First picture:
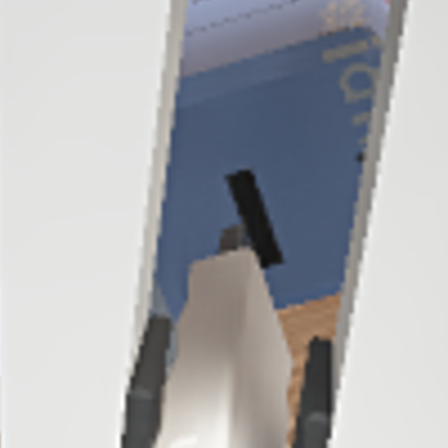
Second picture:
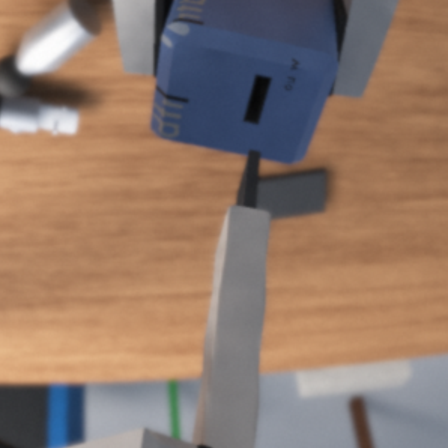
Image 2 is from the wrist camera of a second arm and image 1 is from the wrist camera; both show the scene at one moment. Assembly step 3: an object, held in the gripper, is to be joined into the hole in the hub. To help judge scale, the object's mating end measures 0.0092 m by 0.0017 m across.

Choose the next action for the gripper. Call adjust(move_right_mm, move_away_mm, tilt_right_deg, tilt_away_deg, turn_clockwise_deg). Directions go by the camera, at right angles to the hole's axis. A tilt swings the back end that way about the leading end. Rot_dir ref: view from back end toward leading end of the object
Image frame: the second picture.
adjust(0.2, -0.1, 0, 0, 0)
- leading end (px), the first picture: [248, 271]
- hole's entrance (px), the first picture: [255, 219]
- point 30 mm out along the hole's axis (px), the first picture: [239, 325]
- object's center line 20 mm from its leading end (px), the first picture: [236, 352]
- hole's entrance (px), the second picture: [257, 100]
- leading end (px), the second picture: [248, 171]
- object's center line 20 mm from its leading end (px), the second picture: [237, 286]
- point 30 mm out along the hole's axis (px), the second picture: [242, 244]
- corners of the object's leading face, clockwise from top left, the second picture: [249, 149], [260, 151], [247, 192], [237, 190]
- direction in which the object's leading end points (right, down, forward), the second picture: [0.06, -0.74, 0.67]
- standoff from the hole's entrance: 16.6 mm
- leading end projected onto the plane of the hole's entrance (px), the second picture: [255, 100]
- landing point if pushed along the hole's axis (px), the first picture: [256, 217]

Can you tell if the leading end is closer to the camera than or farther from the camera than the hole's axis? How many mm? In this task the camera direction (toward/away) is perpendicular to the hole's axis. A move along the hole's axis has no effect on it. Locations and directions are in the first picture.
0.2 mm closer
